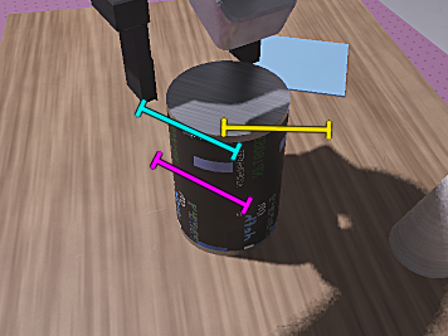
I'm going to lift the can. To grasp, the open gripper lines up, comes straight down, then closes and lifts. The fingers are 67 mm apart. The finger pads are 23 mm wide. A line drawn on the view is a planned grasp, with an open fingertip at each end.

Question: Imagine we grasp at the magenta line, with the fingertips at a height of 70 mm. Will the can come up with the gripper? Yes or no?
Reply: No
